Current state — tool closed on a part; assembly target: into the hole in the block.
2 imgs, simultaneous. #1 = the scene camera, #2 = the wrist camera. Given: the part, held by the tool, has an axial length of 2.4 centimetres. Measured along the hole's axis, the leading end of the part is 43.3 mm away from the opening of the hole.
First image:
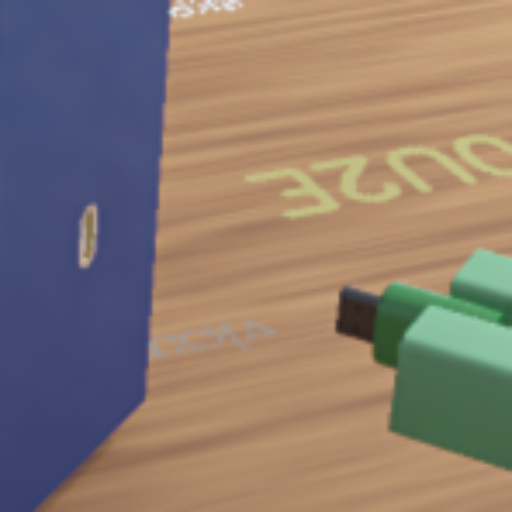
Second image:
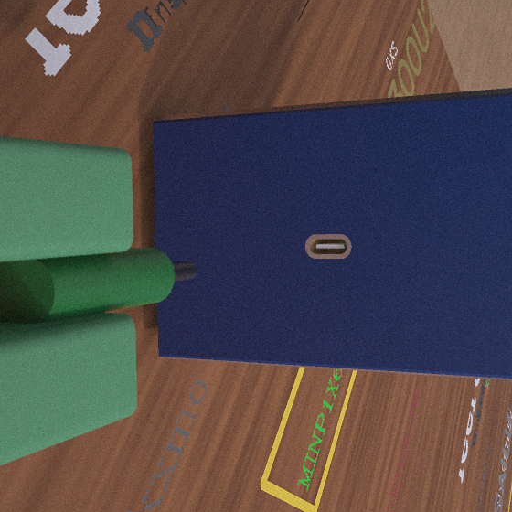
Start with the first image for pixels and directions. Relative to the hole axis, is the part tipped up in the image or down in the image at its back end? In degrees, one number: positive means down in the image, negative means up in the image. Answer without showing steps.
0
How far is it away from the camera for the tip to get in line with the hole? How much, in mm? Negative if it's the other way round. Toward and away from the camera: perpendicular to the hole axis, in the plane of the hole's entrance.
-0.6
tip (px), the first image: (339, 308)
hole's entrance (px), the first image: (87, 236)
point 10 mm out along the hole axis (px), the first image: (143, 253)
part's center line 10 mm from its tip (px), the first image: (401, 327)
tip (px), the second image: (175, 269)
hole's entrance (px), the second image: (328, 246)
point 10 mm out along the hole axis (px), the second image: (301, 249)
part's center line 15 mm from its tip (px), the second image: (85, 281)
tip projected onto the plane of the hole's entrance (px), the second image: (328, 250)
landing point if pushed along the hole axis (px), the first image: (90, 233)
